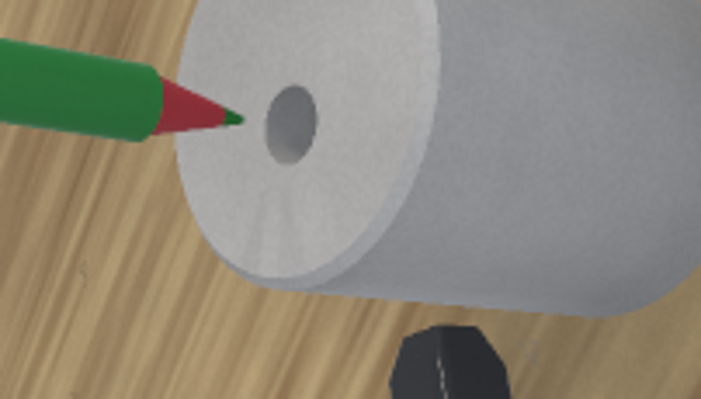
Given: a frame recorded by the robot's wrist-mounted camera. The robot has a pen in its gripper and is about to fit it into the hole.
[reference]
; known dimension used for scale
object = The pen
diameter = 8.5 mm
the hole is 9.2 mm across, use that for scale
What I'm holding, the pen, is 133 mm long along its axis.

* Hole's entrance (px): (290, 125)
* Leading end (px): (242, 120)
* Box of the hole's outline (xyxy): [264, 85, 317, 165]
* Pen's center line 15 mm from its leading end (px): (133, 102)
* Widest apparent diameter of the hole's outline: 81 px
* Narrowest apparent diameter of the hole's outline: 51 px
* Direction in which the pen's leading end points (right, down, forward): [0.77, 0.06, 0.63]
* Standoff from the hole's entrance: 5 mm
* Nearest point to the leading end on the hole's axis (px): (254, 119)
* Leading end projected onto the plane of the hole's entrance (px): (278, 126)
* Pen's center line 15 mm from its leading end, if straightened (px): (133, 102)
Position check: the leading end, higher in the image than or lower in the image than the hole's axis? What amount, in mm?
0 mm
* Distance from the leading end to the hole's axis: 2 mm
